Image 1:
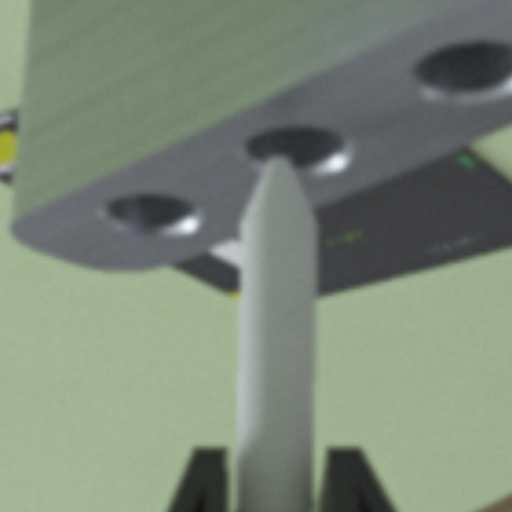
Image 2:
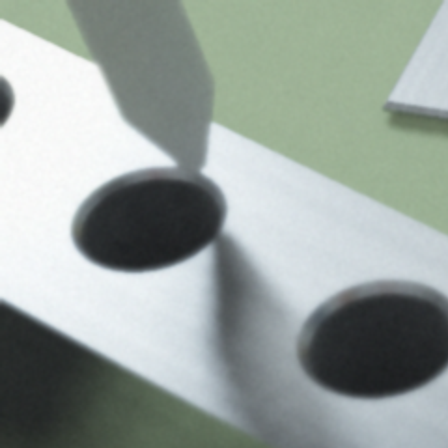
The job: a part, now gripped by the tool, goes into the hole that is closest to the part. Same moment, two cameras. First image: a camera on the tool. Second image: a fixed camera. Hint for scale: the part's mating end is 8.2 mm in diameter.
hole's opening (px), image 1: (296, 152)
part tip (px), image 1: (279, 159)
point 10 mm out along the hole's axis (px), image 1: (298, 232)
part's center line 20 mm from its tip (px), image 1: (277, 335)
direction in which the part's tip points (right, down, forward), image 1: [0.04, -0.89, 0.45]
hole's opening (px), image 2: (148, 218)
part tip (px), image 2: (195, 165)
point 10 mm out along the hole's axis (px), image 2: (122, 125)
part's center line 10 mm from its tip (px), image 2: (155, 71)
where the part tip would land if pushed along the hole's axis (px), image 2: (203, 193)
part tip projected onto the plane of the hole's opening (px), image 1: (279, 134)

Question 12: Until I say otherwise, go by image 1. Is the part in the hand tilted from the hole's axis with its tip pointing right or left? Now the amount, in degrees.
1.3° right

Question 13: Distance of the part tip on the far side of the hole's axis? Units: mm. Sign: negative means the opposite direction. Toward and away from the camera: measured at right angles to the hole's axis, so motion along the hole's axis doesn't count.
-5

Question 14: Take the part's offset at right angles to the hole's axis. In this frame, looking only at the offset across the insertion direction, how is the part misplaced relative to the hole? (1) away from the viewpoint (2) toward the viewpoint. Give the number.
2

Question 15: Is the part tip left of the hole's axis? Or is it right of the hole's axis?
left

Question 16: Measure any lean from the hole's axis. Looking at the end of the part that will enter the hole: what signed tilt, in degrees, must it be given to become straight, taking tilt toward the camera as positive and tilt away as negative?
-7.4°

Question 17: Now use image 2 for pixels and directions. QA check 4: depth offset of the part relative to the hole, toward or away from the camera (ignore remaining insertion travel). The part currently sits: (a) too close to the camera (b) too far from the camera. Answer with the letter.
b

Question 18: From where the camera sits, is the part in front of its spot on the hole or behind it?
behind
